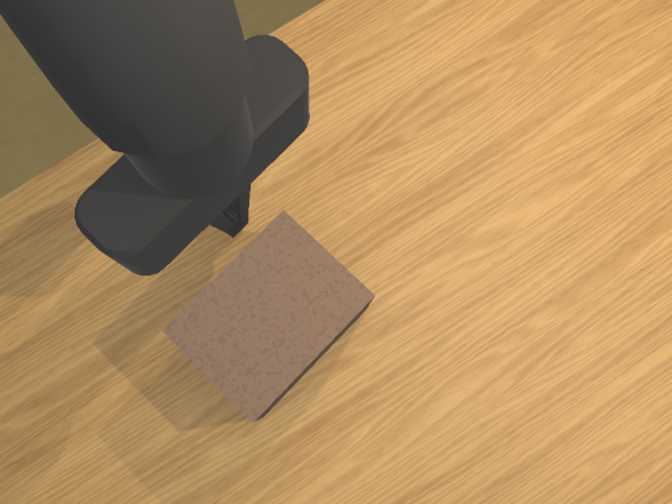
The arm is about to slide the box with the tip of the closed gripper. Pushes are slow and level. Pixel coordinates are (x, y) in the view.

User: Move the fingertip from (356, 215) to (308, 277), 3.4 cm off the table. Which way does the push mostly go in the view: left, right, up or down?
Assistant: down

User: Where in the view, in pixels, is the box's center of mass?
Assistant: (272, 319)

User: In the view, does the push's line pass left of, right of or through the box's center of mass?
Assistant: Through it

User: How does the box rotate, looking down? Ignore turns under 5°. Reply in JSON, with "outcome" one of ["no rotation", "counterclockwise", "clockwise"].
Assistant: {"outcome": "no rotation"}
